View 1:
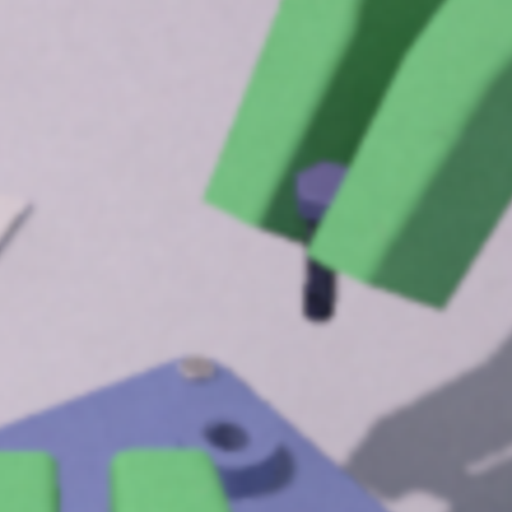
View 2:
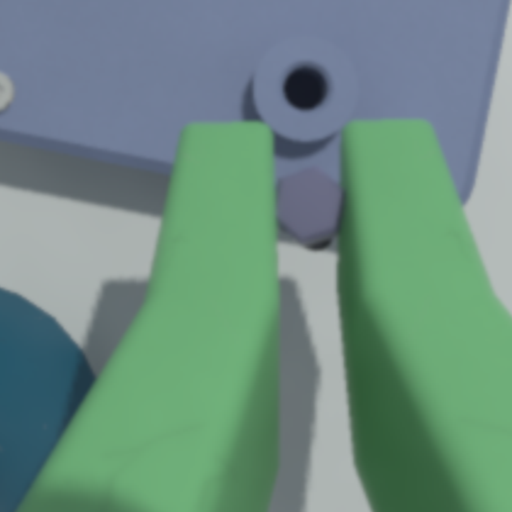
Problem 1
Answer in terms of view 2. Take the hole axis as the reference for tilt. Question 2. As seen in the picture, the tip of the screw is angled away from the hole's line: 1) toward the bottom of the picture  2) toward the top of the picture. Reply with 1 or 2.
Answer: 1
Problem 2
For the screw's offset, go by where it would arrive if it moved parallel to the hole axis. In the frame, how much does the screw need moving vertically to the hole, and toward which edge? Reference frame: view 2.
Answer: 16 mm, toward the top edge
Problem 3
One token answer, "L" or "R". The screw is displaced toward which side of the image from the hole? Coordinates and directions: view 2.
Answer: R
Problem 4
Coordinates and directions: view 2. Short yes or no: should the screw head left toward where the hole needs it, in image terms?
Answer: Yes
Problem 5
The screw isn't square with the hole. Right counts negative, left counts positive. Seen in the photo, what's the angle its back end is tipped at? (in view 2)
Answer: 5°
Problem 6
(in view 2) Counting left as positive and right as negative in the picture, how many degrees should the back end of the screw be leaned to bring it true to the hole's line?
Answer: -5°
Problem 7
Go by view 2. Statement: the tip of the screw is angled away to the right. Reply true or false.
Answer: true
